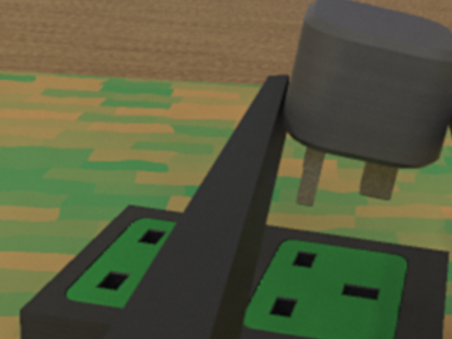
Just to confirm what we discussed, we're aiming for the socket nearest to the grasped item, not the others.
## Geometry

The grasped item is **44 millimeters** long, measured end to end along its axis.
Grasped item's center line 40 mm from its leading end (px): (382, 37)
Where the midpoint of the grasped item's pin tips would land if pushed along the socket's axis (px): (336, 276)
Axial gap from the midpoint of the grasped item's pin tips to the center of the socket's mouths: 25 mm
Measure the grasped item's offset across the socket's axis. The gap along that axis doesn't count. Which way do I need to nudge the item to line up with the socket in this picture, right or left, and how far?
Left, 1 mm
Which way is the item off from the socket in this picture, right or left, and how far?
Right, 1 mm
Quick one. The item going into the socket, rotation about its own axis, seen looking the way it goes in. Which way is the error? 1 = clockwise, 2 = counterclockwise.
2
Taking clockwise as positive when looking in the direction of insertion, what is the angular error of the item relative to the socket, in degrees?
-9°
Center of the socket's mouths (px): (331, 287)
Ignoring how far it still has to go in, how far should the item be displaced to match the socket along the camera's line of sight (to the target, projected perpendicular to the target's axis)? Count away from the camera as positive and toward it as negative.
-5 mm
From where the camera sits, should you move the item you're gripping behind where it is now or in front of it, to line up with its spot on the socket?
In front
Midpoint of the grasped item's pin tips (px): (345, 189)
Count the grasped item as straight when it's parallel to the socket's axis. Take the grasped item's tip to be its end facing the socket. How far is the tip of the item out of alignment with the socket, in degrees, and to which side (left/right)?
8 degrees, left
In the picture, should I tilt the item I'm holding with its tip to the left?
No
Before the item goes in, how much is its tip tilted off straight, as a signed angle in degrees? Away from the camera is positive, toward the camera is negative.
-2°
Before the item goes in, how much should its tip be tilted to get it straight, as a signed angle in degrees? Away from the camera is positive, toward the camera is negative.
+2°
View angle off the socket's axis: 57°
